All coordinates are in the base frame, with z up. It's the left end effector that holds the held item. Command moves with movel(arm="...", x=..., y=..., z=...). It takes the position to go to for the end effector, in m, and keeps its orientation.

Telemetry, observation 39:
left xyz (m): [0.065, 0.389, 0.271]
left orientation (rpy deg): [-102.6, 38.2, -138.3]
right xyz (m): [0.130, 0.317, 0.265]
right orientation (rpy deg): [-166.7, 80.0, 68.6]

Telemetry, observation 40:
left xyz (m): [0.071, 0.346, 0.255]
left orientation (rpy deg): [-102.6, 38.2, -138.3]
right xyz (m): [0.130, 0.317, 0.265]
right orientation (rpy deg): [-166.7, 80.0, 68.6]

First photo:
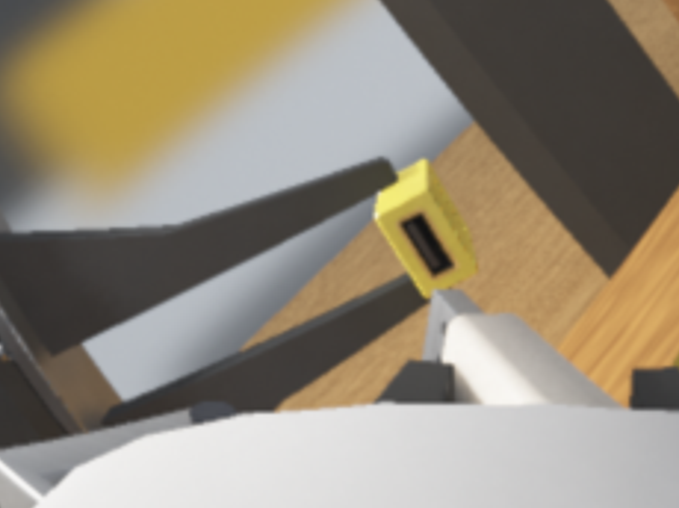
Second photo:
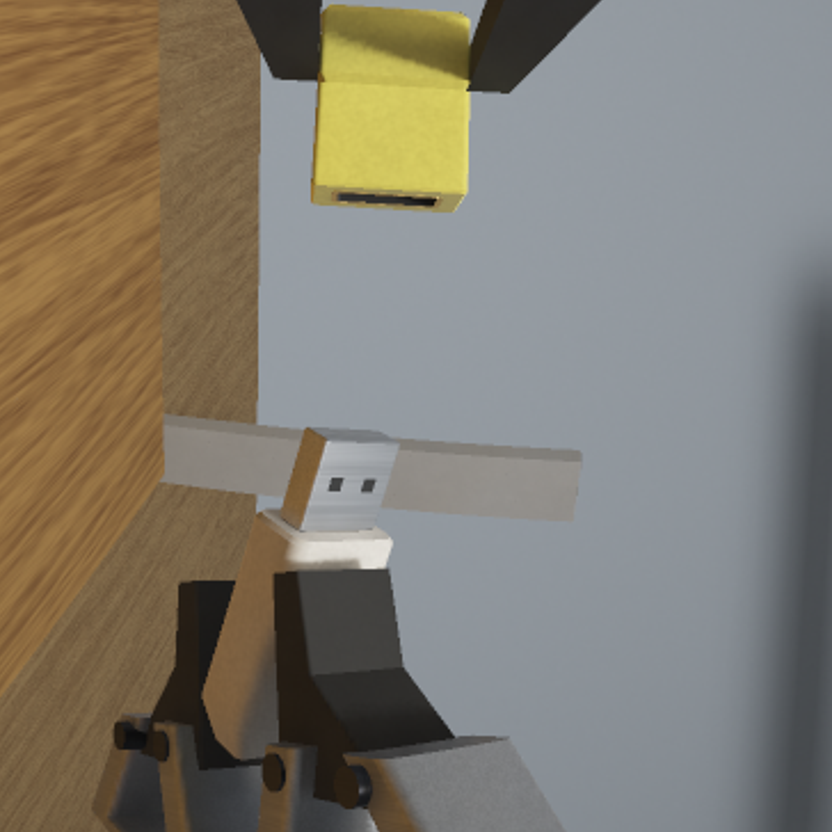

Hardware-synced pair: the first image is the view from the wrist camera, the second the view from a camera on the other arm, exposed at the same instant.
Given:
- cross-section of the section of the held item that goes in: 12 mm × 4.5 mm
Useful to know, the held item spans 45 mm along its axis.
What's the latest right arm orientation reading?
[-166.7, 80.0, 68.6]
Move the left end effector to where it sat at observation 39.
movel(arm="left", x=0.065, y=0.389, z=0.271)
